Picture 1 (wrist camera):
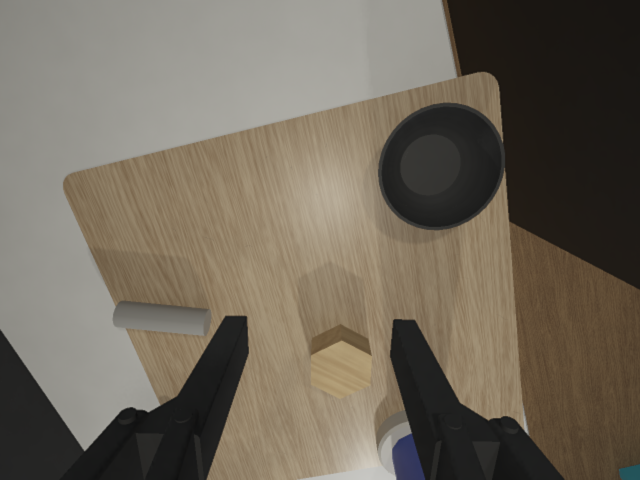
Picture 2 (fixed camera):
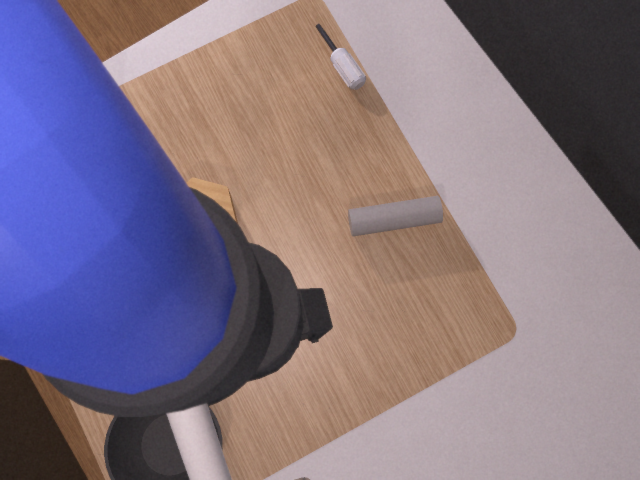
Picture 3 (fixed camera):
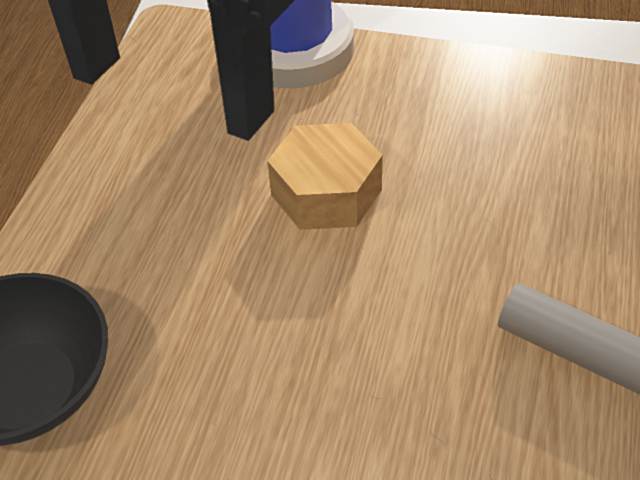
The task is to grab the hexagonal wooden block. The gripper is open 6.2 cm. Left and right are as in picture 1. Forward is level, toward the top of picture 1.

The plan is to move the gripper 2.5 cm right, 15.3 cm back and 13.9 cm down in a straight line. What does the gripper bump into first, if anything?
Nothing
